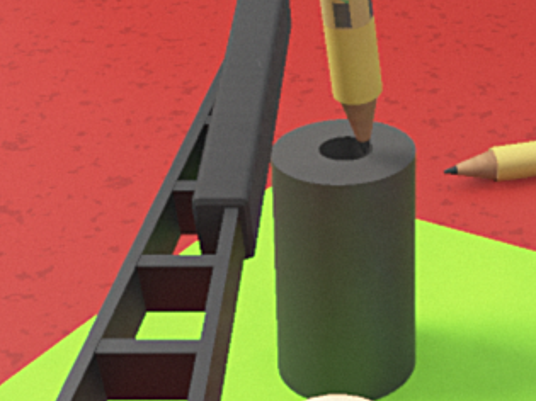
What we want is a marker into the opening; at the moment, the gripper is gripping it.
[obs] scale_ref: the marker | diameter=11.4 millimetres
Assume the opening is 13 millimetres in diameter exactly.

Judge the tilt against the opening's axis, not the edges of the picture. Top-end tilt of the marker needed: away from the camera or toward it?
The top end needs tilting 9° away from the camera.
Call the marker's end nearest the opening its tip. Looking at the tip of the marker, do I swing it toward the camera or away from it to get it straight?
Toward
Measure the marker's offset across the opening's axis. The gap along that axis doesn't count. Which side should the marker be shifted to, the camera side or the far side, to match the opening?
The far side, 3.0 mm.
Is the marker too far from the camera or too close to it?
Too close to the camera, by 3.0 mm.
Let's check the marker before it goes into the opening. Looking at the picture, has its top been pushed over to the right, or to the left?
Left
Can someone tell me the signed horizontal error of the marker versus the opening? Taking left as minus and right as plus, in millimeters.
+4.7 mm
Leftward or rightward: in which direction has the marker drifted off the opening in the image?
Rightward
